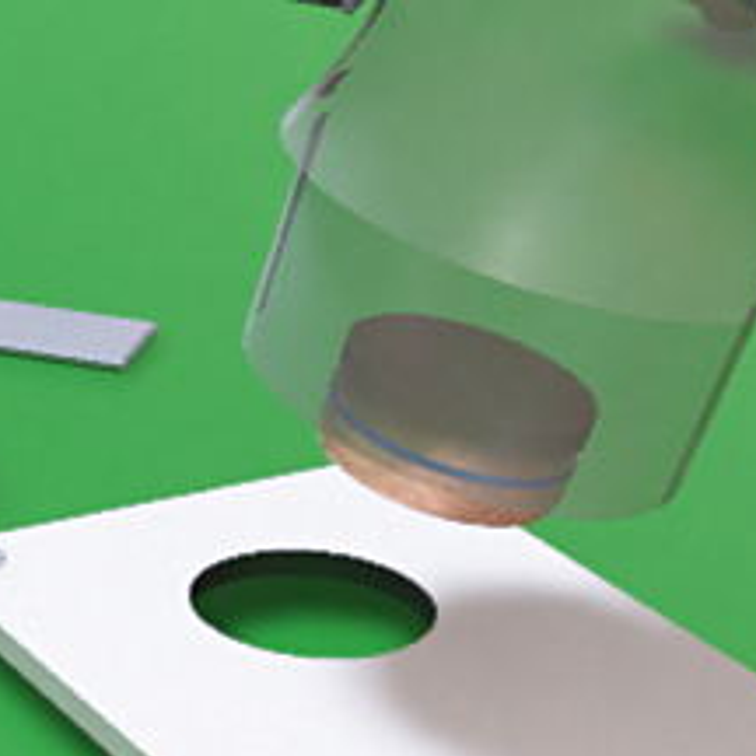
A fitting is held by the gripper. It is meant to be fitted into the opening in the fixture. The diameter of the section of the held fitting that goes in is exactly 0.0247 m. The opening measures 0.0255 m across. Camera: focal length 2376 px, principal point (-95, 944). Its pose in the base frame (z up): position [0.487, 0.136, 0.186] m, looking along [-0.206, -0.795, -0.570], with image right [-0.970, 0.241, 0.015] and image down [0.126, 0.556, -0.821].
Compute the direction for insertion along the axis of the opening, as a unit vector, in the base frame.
[0.00, 0.00, -1.00]
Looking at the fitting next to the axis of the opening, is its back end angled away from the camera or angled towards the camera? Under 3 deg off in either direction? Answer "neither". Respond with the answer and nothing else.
neither
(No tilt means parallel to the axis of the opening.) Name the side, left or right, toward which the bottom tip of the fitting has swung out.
left
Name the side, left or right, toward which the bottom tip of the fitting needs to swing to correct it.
right
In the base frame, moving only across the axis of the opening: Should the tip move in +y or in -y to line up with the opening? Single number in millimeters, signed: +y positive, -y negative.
-6.0
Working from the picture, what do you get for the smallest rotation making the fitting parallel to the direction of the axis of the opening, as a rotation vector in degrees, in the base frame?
[6, 10, 0]
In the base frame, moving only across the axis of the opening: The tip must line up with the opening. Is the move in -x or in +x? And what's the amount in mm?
+x, 8.5 mm
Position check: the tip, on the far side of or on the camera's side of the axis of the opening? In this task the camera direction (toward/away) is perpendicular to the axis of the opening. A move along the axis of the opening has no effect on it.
Camera's side
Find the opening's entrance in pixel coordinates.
(311, 601)
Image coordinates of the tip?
(435, 466)
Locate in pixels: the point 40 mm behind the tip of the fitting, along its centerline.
(596, 56)
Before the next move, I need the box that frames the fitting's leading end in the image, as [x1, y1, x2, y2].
[319, 408, 551, 528]
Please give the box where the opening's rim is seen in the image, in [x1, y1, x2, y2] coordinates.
[187, 547, 437, 660]
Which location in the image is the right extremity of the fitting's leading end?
(551, 501)
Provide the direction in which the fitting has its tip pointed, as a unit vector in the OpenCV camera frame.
[-0.22, 0.77, 0.60]
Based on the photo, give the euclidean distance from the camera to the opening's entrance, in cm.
24.9 cm
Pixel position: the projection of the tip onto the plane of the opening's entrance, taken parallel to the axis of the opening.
(412, 619)
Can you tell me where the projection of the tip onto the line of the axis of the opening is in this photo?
(330, 449)
